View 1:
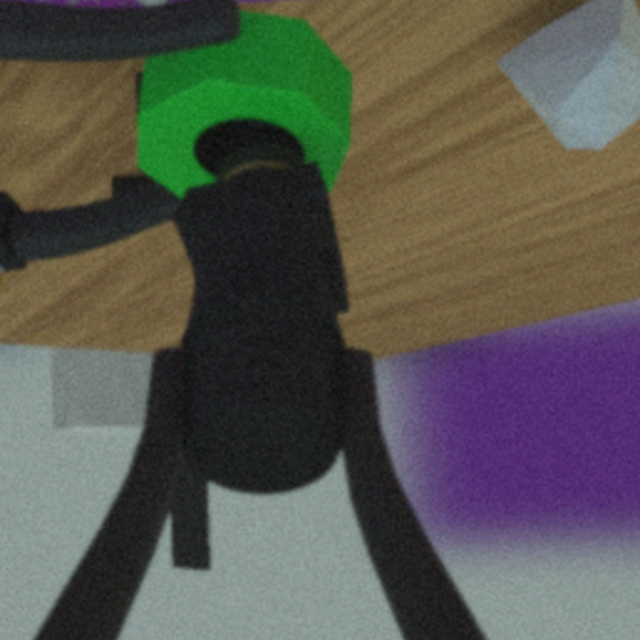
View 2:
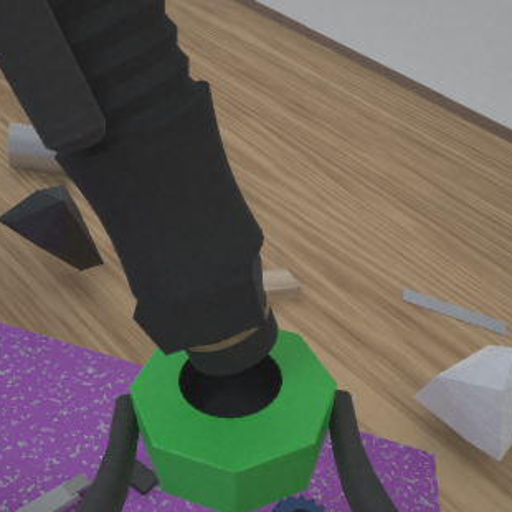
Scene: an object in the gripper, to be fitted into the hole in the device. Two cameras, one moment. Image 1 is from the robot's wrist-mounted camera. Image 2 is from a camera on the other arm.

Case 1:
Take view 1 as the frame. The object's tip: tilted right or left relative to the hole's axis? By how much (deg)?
1 deg left
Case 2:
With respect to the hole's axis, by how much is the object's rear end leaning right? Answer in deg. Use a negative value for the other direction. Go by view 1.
+1
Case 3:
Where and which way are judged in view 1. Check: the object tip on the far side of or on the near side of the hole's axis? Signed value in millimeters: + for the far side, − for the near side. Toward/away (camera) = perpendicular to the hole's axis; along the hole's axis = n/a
+0.3
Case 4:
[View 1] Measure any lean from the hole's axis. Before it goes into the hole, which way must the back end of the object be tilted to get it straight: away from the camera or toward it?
The back end must be tilted 21° away from the camera.
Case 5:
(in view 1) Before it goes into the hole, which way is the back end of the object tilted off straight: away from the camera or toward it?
The back end is tilted 21° toward the camera.
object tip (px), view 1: (264, 184)
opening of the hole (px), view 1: (248, 154)
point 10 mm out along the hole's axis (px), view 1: (246, 191)
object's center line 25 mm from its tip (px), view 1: (263, 255)
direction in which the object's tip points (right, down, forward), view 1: [0.01, -0.75, 0.66]
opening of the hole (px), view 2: (230, 378)
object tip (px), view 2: (235, 345)
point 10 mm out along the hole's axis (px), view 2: (229, 349)
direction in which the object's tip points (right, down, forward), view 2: [0.36, 0.70, 0.62]
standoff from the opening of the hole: 7.7 mm
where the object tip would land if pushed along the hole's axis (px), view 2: (235, 367)
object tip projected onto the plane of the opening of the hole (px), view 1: (265, 156)
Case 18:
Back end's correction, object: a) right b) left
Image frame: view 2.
a
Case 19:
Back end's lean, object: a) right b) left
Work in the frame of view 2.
b
